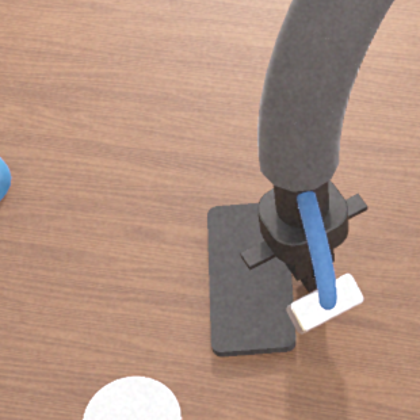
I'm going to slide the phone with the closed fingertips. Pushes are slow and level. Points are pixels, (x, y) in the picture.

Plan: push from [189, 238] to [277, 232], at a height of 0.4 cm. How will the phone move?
It slides, and turns clockwise by about 40° (seen from above).
